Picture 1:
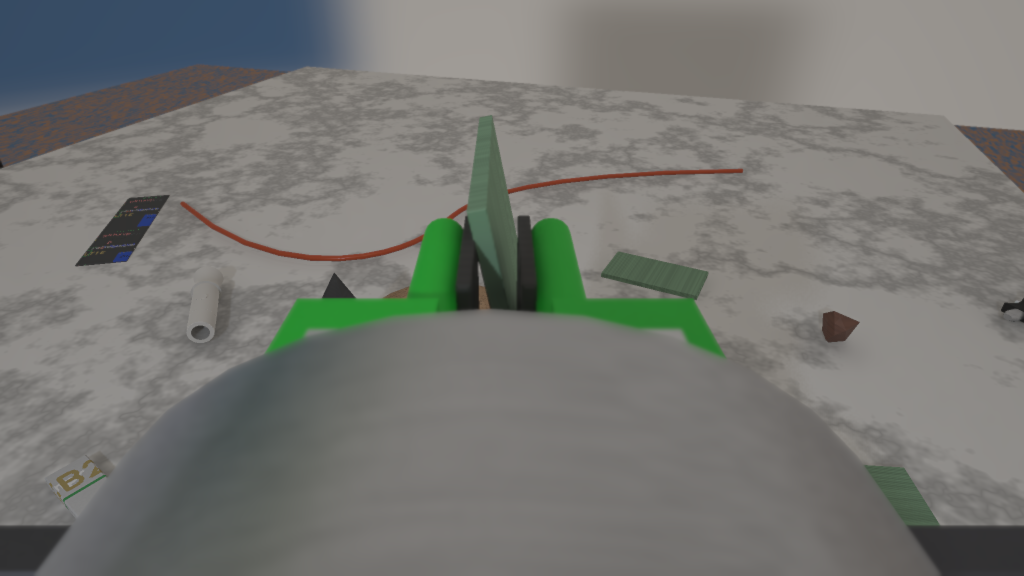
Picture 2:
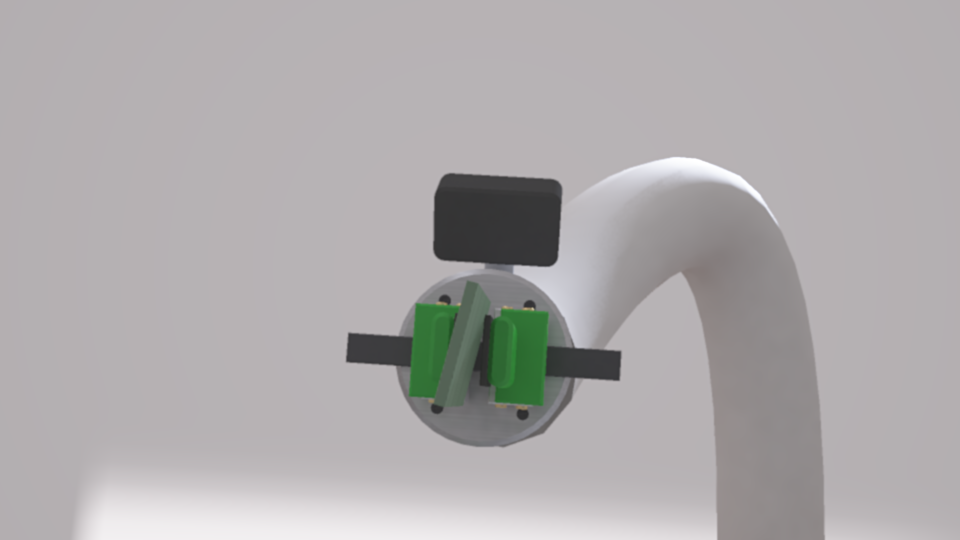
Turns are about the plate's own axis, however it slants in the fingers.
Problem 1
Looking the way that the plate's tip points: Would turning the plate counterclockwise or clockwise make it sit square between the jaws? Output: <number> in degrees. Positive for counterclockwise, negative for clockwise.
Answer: -11

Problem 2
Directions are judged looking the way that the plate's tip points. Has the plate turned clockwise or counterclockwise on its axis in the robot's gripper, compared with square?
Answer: counterclockwise
